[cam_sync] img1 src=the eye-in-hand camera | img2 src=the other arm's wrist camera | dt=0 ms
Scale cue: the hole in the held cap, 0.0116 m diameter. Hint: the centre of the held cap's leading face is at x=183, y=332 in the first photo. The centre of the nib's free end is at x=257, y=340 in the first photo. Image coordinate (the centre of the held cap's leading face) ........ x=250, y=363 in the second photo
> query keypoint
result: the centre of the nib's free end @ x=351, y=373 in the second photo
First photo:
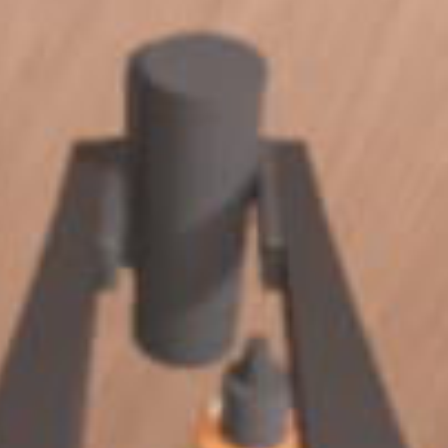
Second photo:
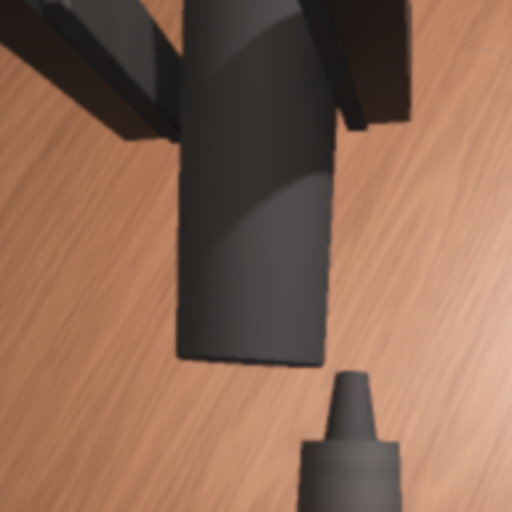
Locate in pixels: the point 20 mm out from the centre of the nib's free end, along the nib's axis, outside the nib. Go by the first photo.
x=261, y=225
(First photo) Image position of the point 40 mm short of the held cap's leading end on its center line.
x=202, y=104
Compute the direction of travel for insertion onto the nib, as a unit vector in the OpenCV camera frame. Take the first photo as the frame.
[0.00, 0.86, 0.52]
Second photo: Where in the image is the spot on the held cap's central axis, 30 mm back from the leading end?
x=262, y=51
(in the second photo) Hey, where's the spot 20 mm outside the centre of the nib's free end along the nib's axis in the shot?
x=355, y=172
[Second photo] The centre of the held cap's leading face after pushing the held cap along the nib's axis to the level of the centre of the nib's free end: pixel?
x=250, y=374
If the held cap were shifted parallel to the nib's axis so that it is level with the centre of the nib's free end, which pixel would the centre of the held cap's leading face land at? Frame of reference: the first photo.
x=183, y=338
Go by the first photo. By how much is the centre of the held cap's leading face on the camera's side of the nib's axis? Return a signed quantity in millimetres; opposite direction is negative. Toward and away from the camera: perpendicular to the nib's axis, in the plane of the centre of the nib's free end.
-0.1
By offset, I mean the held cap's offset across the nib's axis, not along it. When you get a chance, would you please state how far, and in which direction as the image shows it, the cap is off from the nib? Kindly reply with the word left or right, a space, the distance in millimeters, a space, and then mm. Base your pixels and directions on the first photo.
left 10.7 mm
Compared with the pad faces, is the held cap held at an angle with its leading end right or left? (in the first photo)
left
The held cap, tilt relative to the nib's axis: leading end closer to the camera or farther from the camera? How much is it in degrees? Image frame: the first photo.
farther, 6 degrees
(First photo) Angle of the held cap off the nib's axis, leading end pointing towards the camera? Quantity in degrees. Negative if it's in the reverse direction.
-6
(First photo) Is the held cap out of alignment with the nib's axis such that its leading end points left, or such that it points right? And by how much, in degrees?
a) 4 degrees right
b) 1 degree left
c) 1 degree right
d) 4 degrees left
d
